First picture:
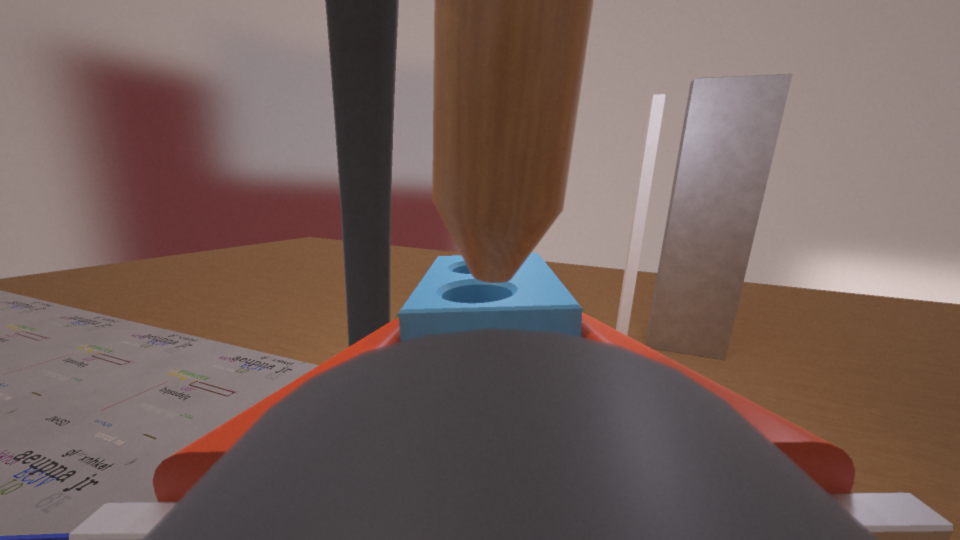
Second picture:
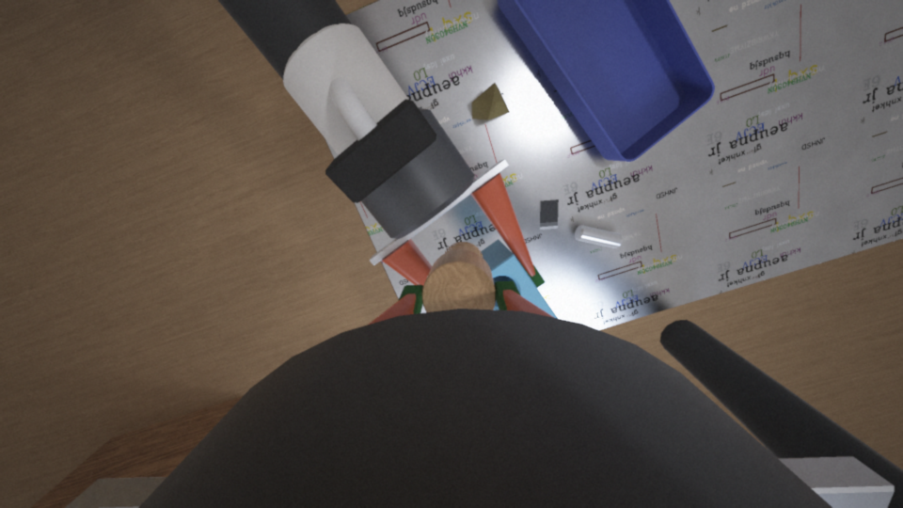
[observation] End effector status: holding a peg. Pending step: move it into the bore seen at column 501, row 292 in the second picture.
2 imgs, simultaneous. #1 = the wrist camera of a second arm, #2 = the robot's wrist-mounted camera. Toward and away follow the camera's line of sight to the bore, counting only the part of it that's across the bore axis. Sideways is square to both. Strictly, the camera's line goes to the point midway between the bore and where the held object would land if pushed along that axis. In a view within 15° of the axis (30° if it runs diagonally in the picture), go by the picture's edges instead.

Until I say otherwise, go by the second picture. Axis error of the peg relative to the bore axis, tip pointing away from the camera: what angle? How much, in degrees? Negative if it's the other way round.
5
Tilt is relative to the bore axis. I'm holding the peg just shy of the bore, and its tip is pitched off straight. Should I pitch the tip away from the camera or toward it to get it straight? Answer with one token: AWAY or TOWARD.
TOWARD
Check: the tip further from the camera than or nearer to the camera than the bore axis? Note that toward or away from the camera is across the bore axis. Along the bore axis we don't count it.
Nearer
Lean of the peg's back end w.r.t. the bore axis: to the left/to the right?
Left
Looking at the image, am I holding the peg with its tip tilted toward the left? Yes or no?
No
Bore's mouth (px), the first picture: (477,289)
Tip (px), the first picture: (492,275)
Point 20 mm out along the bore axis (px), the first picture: (474,237)
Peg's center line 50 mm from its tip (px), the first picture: (512,7)
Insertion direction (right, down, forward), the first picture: [0.04, 0.97, 0.24]
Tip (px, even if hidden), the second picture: (463,255)
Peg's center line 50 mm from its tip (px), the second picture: (461,277)
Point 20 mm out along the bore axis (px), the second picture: (507,302)
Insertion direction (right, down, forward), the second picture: [-0.07, -0.26, 0.96]
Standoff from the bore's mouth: 18.5 mm
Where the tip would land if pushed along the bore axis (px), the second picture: (461,249)
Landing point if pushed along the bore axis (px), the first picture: (494,349)
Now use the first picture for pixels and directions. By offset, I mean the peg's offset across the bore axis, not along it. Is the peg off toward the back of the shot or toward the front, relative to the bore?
Toward the front
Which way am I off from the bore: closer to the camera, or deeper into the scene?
Closer to the camera.
